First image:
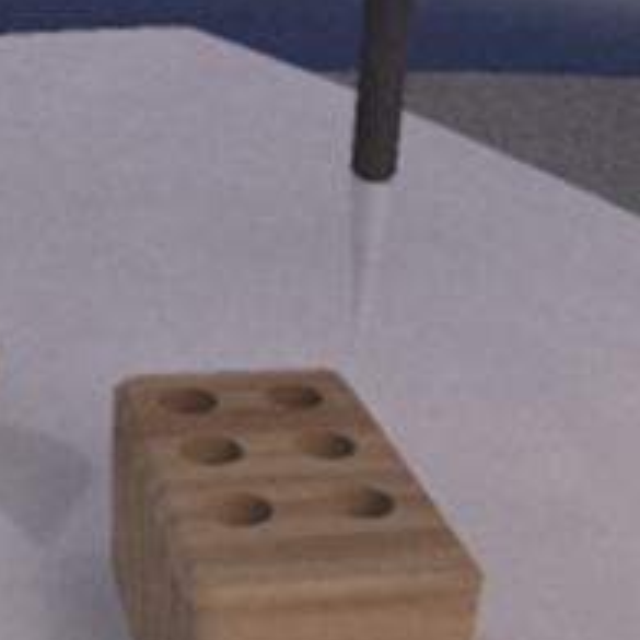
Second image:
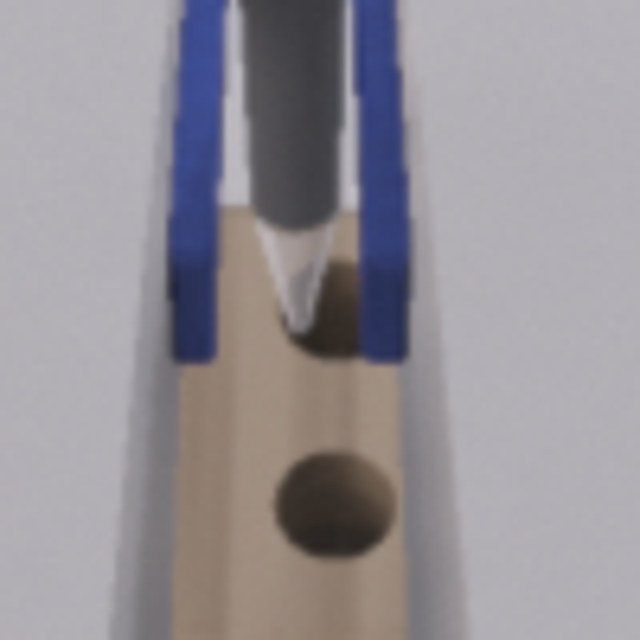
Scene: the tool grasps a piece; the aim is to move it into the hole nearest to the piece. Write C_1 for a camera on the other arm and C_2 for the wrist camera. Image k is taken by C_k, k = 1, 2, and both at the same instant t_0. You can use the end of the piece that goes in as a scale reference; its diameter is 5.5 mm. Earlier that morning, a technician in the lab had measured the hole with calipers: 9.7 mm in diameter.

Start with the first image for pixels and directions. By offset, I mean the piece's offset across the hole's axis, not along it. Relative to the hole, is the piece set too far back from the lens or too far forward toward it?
Too far forward toward the lens, 4 mm.

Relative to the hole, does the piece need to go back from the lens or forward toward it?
Back from the lens, 4 mm.

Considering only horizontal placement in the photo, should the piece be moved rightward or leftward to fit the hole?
It should be moved rightward.

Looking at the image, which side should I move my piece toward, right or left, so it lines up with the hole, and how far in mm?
Right, 3 mm

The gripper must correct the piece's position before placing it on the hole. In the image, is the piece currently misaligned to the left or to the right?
To the left
